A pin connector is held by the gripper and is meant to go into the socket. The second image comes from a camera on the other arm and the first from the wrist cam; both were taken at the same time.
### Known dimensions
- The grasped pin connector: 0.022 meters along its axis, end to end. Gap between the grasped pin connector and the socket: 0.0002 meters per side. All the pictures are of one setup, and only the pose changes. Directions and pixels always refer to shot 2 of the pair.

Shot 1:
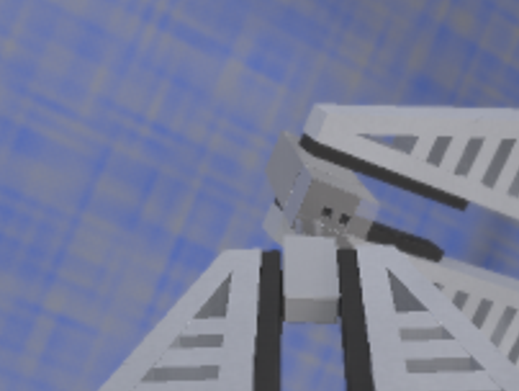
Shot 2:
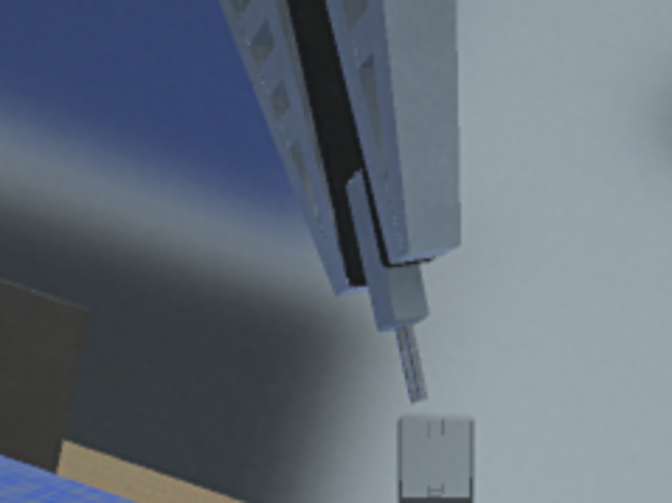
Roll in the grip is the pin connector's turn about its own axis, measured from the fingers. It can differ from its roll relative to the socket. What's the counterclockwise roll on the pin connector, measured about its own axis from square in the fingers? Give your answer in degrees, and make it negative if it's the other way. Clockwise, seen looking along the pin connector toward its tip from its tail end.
-5.4

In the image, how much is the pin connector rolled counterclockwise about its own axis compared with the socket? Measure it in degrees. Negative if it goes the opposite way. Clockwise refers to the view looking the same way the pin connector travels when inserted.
20.7
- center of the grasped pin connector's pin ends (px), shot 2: (419, 401)
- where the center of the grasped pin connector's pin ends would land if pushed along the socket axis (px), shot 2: (419, 414)

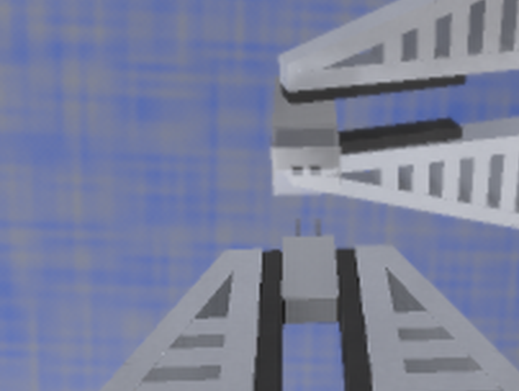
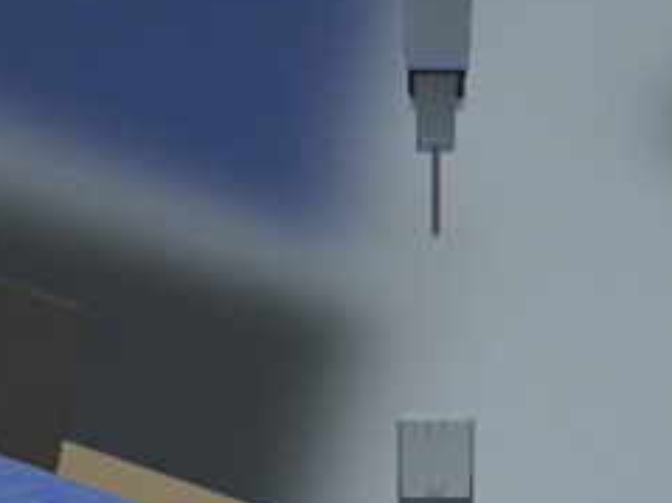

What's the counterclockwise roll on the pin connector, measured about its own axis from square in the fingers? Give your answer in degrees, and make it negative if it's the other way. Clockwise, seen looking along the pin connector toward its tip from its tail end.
0.0

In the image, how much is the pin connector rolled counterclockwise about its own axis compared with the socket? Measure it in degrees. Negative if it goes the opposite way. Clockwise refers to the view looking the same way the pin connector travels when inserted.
0.0
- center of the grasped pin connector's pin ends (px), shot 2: (435, 234)
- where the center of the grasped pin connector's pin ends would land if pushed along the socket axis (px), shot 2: (435, 416)

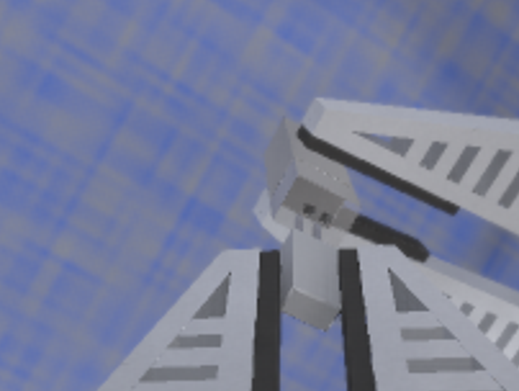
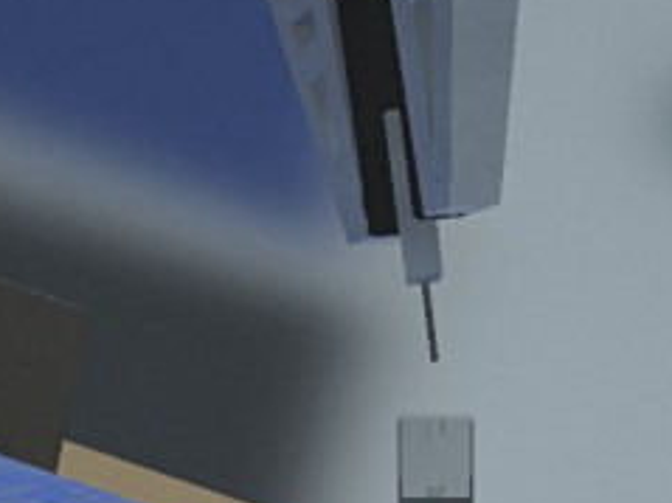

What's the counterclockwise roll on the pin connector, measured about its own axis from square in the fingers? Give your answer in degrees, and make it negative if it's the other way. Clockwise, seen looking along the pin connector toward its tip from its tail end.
-30.4

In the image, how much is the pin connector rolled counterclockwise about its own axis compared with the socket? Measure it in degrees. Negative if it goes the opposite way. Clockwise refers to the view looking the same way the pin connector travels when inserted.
0.7
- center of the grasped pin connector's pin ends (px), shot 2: (434, 361)
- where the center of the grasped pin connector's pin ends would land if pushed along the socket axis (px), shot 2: (434, 415)

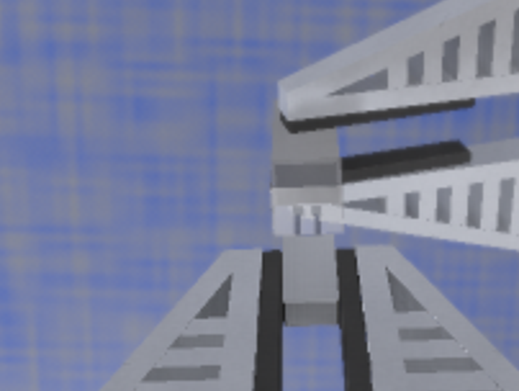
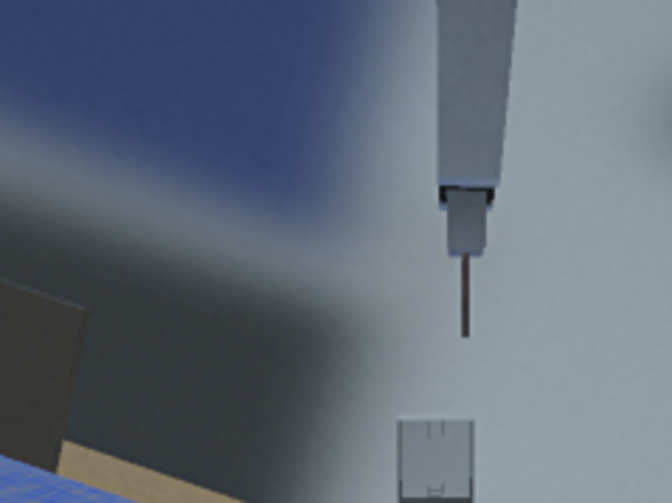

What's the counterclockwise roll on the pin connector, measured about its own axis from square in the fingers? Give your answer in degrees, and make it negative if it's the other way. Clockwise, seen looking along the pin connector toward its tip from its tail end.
0.0

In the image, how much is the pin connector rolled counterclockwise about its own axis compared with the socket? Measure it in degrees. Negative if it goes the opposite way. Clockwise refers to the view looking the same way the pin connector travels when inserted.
-0.7
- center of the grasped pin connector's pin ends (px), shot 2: (465, 337)
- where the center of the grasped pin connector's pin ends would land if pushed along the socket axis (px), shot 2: (465, 416)

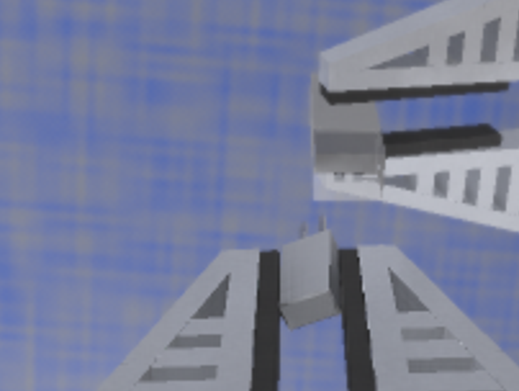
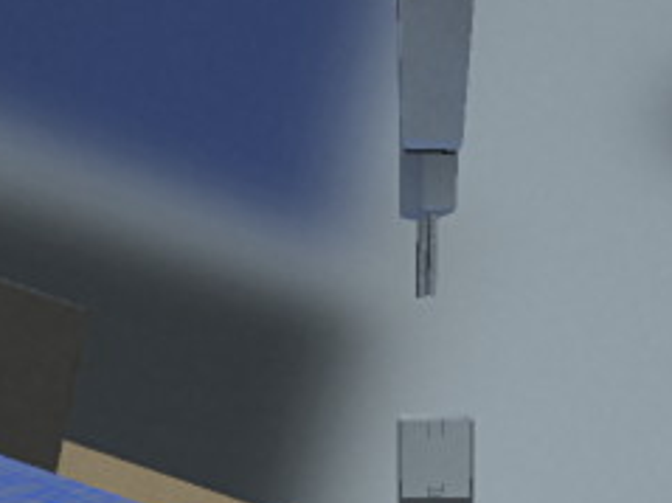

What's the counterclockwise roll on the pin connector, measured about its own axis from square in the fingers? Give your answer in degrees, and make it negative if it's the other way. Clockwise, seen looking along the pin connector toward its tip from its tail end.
20.8

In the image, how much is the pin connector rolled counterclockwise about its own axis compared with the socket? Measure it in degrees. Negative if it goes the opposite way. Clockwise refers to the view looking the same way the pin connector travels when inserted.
23.4
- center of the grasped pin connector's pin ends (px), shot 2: (426, 296)
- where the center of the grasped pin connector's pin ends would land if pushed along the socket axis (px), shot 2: (426, 414)
